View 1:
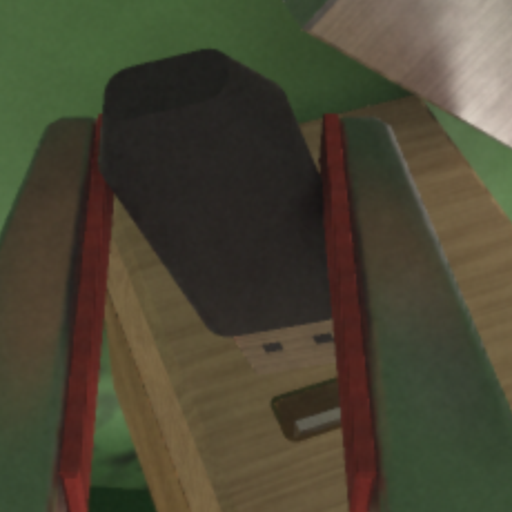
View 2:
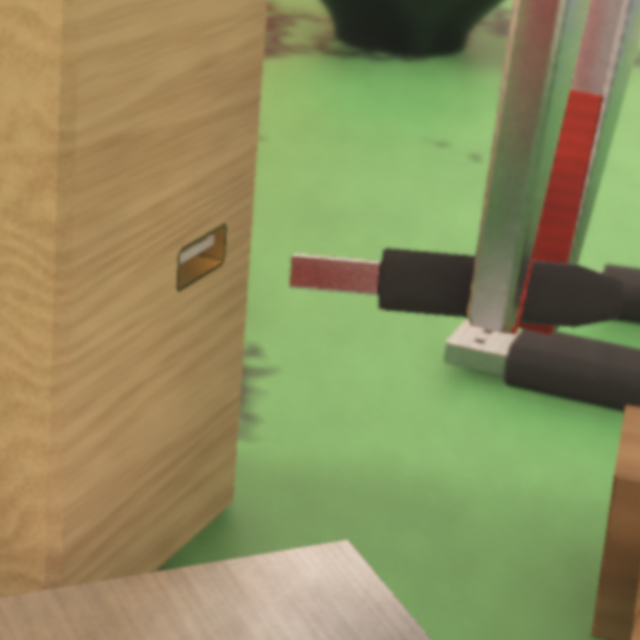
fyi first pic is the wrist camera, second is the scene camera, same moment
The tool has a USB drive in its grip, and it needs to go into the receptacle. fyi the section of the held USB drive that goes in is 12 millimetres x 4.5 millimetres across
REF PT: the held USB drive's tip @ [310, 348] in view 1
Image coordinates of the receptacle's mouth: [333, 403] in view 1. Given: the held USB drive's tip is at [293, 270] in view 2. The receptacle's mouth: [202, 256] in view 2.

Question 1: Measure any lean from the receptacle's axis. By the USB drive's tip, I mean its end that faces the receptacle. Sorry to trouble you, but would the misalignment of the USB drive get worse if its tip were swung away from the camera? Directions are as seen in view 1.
Yes

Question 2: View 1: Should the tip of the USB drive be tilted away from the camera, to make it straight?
No

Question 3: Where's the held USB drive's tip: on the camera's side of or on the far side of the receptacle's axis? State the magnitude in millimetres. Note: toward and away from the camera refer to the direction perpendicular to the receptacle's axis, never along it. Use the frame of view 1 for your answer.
1.4 mm to the camera's side

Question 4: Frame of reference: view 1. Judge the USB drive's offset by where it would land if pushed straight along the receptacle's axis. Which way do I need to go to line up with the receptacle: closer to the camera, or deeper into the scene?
Deeper into the scene.

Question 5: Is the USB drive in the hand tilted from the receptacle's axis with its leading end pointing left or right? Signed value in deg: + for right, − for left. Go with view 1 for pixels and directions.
16.6

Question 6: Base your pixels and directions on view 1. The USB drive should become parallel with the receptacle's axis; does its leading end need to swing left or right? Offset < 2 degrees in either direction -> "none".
Left

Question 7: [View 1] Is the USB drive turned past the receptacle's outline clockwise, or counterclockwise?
clockwise

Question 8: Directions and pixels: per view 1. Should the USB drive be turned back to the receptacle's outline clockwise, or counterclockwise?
counterclockwise

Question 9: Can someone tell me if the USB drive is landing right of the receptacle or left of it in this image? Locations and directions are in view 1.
It's landing left of it.

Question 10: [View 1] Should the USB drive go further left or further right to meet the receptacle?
right
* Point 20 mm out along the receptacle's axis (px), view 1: [348, 295]
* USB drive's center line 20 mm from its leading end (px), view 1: [256, 251]
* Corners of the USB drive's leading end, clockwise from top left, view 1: [255, 338], [363, 320], [368, 358], [256, 376]
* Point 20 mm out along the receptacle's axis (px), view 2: [335, 288]
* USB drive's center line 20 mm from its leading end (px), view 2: [439, 283]
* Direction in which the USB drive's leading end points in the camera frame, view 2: [-1.00, -0.09, -0.02]
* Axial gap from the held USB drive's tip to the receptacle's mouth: 12.1 mm
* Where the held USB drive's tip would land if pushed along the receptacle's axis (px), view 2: [214, 251]
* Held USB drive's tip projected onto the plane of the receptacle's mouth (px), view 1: [303, 410]
